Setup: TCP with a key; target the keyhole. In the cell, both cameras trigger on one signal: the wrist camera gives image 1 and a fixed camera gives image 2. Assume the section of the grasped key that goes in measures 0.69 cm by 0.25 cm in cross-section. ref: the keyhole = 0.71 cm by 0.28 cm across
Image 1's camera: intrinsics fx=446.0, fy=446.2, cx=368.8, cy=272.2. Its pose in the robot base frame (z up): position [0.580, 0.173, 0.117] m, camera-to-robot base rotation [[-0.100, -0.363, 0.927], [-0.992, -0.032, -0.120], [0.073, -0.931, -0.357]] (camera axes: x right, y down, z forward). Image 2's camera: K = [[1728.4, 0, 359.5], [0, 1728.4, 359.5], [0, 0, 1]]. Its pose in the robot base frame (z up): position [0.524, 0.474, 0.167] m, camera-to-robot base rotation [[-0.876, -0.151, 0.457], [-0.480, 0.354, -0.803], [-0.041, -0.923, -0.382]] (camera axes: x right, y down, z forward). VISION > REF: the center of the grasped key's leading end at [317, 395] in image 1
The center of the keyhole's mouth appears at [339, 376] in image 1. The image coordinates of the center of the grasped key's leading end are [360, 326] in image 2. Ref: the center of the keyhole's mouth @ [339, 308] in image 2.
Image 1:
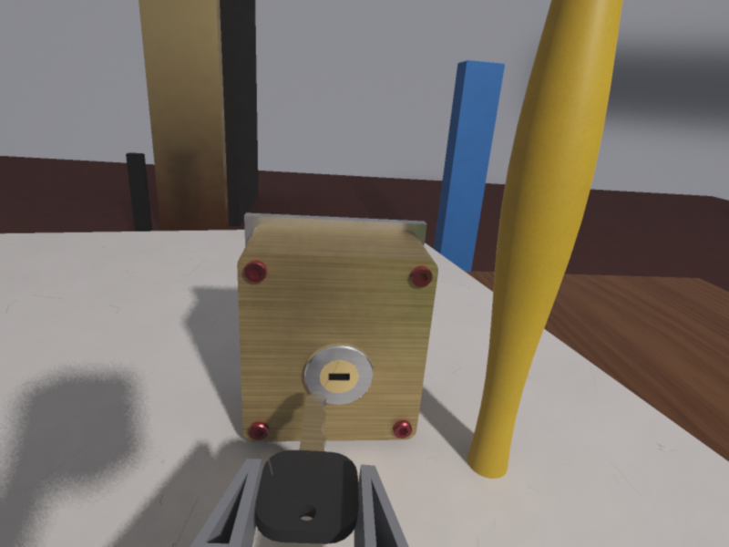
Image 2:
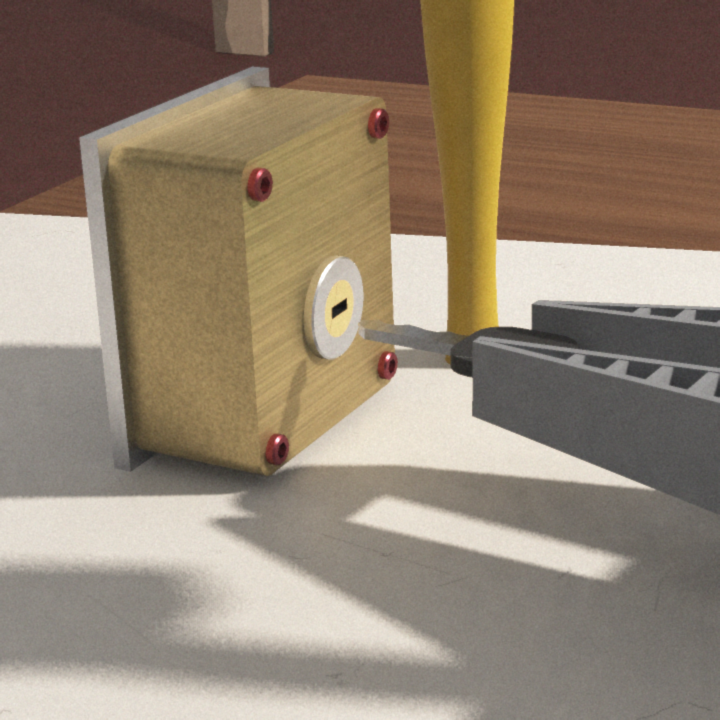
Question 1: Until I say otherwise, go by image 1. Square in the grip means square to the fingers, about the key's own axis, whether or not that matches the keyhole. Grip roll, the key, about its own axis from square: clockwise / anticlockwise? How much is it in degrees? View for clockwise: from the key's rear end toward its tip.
0.0°
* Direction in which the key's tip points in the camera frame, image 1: [-0.05, -0.36, 0.93]
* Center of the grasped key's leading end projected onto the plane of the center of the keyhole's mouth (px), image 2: [323, 320]
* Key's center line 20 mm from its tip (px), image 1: [313, 440]
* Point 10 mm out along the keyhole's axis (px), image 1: [340, 395]
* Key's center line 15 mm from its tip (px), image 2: [421, 338]
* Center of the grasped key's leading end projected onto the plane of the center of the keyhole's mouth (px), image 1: [317, 377]
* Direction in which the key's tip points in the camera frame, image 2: [-0.85, -0.17, 0.50]
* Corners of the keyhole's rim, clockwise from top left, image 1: [328, 373], [350, 373], [349, 380], [328, 380]
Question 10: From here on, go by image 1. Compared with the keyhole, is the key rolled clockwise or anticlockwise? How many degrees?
2.5° clockwise
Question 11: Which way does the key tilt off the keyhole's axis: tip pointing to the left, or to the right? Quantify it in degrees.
2.8° right
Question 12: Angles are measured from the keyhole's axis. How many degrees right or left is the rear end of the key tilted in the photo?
2.8° left.
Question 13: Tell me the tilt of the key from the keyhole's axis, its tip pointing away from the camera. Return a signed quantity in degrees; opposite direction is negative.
+0.2
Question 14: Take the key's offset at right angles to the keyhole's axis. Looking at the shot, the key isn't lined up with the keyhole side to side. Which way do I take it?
Right
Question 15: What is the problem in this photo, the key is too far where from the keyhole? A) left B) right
A
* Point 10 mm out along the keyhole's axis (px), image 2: [379, 314]
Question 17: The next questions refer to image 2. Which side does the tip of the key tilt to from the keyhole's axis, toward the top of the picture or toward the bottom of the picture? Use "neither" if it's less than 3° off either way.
neither
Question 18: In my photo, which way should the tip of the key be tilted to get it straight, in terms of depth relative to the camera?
Toward the camera
